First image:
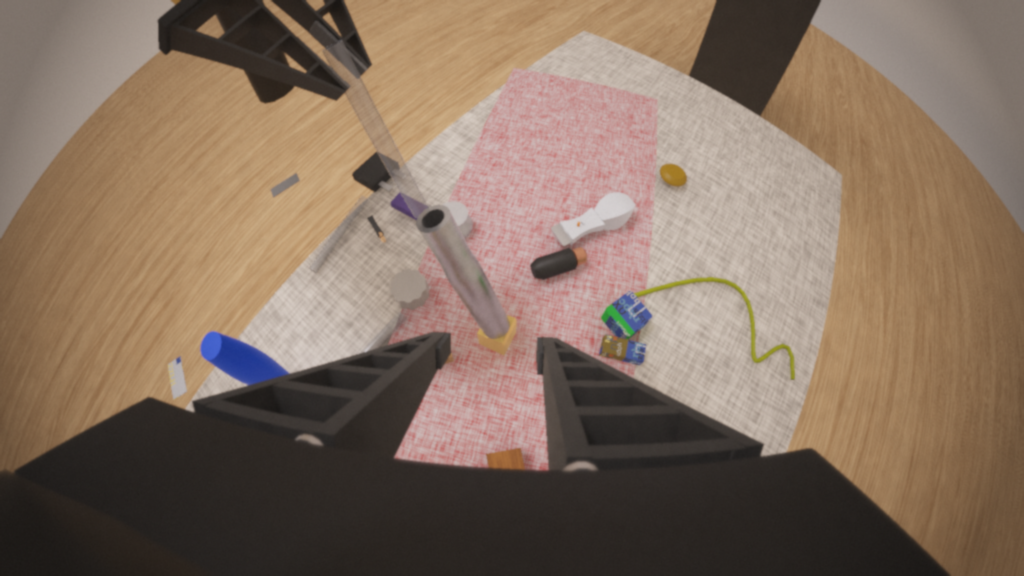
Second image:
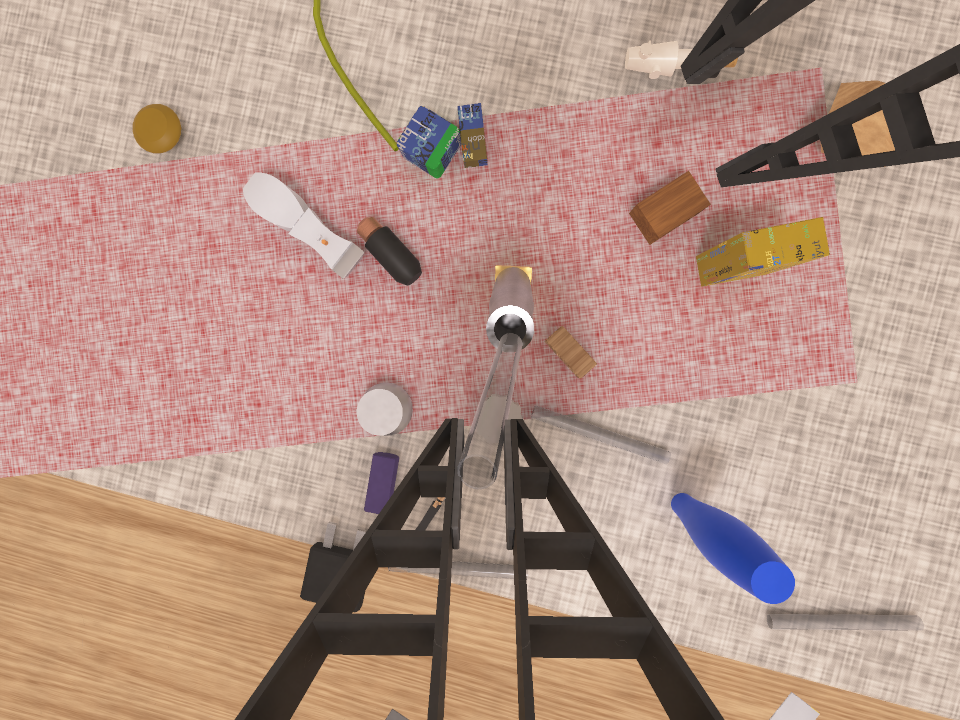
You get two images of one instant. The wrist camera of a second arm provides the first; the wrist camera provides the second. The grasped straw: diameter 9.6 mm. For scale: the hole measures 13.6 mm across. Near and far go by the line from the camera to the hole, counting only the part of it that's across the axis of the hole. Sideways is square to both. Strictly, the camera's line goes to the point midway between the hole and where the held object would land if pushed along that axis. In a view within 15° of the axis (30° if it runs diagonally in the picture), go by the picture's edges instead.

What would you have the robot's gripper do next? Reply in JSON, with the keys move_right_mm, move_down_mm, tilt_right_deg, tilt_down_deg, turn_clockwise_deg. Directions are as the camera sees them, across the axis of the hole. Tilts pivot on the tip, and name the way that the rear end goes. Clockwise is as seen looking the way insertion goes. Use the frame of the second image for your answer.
{"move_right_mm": -0.4, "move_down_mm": -5.1, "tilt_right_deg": 4, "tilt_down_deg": -3, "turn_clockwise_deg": 0}
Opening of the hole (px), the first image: [432, 218]
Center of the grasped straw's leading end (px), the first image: [421, 211]
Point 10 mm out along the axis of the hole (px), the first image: [425, 205]
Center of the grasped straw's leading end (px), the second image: [510, 344]
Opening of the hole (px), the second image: [510, 329]
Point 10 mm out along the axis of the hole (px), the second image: [509, 334]
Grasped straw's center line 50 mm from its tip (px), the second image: [498, 391]
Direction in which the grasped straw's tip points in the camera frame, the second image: [0.14, -0.33, 0.93]
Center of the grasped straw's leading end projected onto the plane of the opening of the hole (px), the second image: [510, 341]
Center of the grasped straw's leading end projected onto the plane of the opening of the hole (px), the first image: [425, 217]
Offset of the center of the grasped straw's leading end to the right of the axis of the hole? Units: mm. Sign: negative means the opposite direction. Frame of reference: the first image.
-3
